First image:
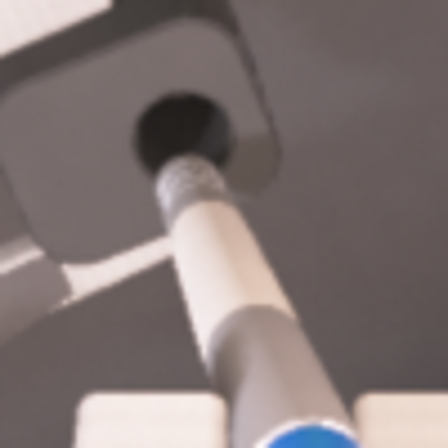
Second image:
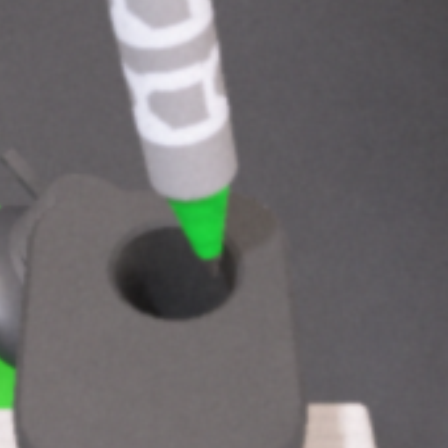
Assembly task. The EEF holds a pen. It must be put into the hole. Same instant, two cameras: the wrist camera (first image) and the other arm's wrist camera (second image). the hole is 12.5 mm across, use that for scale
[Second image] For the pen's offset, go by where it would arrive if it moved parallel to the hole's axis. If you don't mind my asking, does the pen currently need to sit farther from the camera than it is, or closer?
farther
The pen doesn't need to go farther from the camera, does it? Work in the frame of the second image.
Yes, it does.
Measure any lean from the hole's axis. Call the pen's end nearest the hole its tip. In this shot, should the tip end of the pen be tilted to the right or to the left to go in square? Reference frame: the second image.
It should be tilted to the left.
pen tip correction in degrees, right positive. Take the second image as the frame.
-9
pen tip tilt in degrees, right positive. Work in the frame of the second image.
9
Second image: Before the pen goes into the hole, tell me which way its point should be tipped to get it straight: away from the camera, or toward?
Away
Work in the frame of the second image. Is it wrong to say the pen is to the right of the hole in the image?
No
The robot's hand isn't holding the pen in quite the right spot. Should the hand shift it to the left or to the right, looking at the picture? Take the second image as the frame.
It should shift it to the left.
